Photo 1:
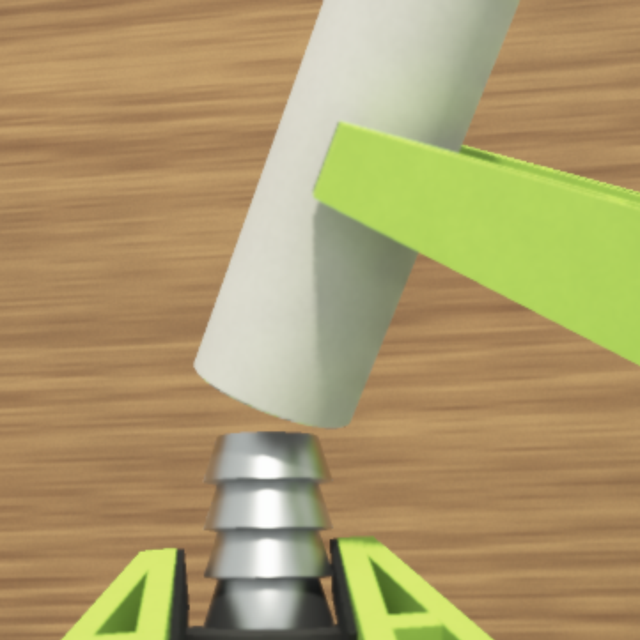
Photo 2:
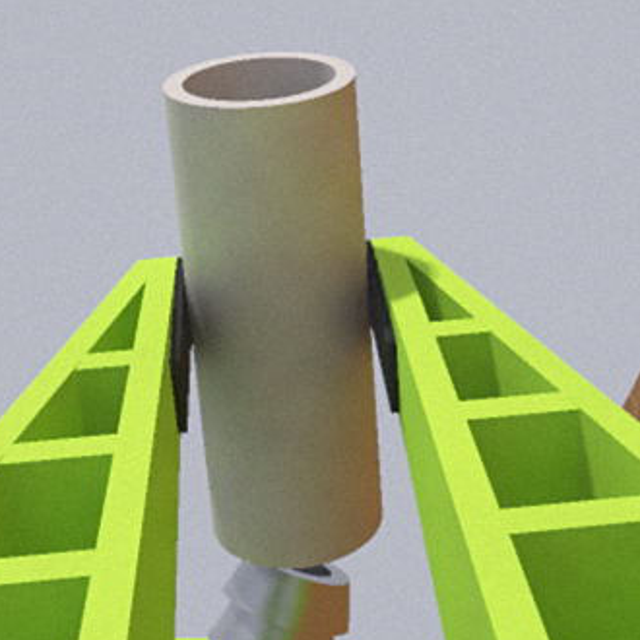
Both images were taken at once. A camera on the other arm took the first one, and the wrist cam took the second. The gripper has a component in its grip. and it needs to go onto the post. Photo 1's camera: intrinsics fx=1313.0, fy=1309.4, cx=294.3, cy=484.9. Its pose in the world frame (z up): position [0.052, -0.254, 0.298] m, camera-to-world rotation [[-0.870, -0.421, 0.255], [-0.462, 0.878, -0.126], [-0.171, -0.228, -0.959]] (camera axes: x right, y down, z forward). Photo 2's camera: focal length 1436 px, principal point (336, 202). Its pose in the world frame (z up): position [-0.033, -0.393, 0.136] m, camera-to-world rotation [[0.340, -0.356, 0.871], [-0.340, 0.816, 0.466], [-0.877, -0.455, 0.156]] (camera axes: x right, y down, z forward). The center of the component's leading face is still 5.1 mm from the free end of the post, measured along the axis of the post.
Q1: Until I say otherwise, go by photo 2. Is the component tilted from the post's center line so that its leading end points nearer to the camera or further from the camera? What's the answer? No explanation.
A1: Further
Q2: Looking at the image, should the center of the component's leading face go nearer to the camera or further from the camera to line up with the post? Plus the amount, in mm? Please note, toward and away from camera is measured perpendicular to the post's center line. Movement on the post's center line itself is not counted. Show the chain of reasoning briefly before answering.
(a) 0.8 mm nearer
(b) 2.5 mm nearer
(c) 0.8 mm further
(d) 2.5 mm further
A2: Photo 2: leading end at (298, 519), post at (300, 563)
Photo 1: leading end at (272, 393), post at (267, 437)
Let g be the gap along the axis, d the offset away from photo 2's camera, and s the offset to the right in photo 2
s ≈ -1.9 mm
In photo 2 it looks 4.7 mm out along the axis: 0.97 g + 0.24 d = 4.7
In photo 1 it looks 0.6 mm across the axis (right is positive): -1.0 d + 0.08 s = 0.6
Solving: g = 5.0 mm, d = -0.8 mm
Answer: c
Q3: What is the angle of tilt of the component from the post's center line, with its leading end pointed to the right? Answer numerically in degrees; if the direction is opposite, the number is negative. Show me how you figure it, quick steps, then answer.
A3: Leading end at (298, 519)
50 mm back along its center line: (262, 114)
If it were straight, that would be at (429, 115)
The difference has a component of 148.8 px to the left
At about 8.95 px/mm, that's 148.8 / 8.95 = 16.6 mm
Its rear end leans asin(16.6 / 50) = 19° that way, so its leading end points to the right
Answer: 19
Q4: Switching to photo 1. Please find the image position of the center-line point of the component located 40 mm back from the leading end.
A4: (396, 67)
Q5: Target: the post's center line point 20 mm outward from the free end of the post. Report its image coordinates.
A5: (266, 275)
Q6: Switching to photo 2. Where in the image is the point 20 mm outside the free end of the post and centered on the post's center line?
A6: (352, 402)
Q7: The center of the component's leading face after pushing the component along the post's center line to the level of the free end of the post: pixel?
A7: (284, 560)
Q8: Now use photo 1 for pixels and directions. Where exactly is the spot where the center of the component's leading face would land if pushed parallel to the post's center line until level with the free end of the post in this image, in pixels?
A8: (272, 435)
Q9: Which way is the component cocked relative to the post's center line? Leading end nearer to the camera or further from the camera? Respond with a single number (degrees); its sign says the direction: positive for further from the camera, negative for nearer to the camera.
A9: 23
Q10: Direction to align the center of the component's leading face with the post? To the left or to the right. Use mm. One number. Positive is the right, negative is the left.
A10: -0.6
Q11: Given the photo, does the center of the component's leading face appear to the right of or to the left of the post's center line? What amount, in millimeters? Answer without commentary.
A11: Right, 0.6 mm
